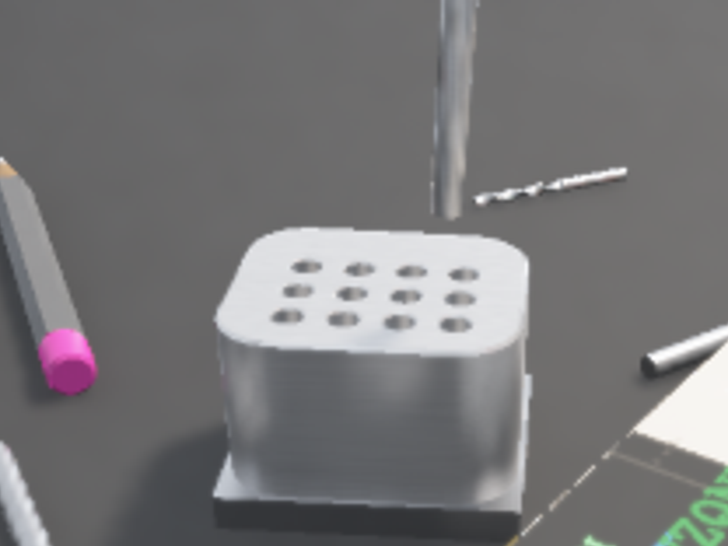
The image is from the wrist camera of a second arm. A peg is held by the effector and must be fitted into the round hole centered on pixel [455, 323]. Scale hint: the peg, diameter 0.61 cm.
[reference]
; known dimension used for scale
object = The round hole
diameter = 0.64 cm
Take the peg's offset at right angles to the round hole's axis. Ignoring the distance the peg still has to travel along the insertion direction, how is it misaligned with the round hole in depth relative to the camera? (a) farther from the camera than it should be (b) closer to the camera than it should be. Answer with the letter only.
a

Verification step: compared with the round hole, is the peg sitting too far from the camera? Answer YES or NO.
YES

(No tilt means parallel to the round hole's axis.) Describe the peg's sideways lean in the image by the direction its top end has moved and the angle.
Right, 3.4°

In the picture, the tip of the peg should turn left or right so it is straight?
right

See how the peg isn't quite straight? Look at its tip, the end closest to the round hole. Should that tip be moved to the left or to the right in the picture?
Right

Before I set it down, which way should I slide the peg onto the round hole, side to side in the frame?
Right

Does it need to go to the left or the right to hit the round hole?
right

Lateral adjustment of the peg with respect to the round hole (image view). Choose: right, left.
Right
